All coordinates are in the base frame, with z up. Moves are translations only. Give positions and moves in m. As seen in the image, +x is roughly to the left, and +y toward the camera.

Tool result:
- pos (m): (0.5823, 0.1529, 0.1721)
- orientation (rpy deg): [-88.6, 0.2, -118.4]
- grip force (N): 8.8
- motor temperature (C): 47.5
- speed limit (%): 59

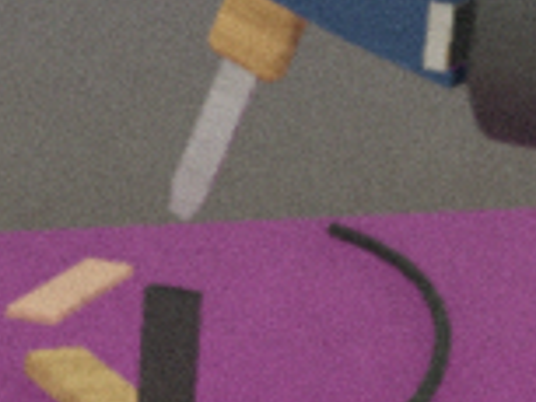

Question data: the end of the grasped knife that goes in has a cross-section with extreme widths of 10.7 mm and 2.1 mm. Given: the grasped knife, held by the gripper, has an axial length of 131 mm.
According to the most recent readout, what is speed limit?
59%

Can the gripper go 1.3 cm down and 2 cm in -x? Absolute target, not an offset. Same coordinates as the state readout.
(0.5623, 0.1529, 0.1591)
